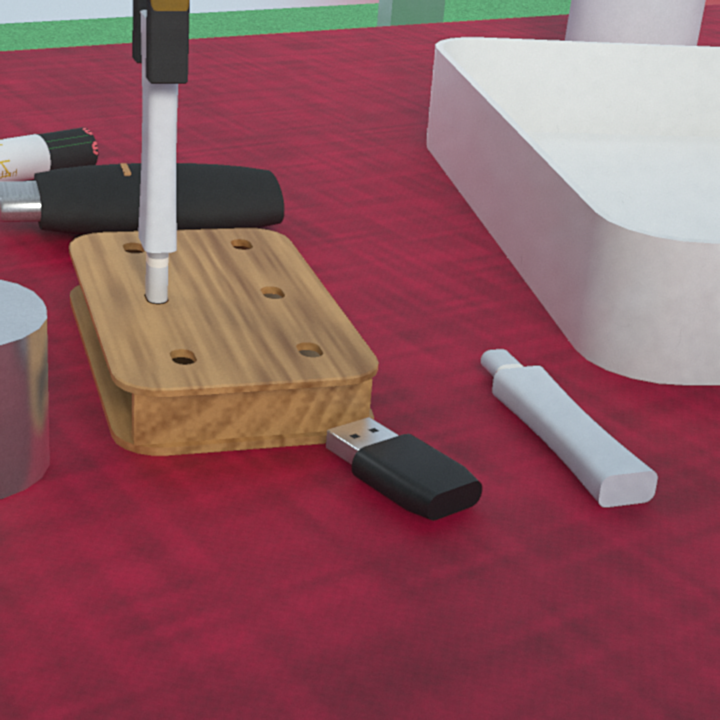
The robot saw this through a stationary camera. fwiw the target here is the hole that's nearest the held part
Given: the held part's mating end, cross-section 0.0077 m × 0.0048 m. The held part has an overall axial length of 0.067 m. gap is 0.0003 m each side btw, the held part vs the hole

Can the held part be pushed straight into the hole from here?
Yes. It's lined up and straight, so guide it straight in.

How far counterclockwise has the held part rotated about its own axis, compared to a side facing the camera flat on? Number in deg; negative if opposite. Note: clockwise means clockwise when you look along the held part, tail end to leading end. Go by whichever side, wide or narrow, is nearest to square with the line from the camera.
10

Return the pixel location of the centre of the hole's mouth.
x=156, y=297

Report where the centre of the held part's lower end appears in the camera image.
x=156, y=297

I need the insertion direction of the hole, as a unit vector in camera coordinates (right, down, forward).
[-0.07, 0.91, 0.41]

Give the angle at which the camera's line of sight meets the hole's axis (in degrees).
68°

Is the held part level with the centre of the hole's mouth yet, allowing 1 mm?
Yes

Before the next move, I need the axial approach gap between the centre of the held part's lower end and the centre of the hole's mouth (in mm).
0 mm

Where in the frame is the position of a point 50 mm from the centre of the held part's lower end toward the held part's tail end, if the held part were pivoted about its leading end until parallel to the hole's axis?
x=159, y=92

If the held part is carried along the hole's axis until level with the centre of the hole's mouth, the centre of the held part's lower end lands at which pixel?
x=156, y=297
